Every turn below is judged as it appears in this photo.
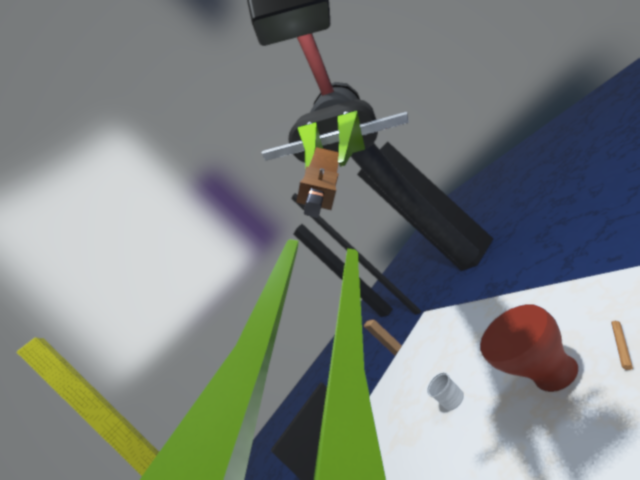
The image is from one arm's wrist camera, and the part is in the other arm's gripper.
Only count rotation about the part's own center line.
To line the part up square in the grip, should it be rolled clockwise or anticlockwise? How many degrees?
27.4 degrees anticlockwise
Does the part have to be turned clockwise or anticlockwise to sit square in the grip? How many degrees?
27.4 degrees anticlockwise
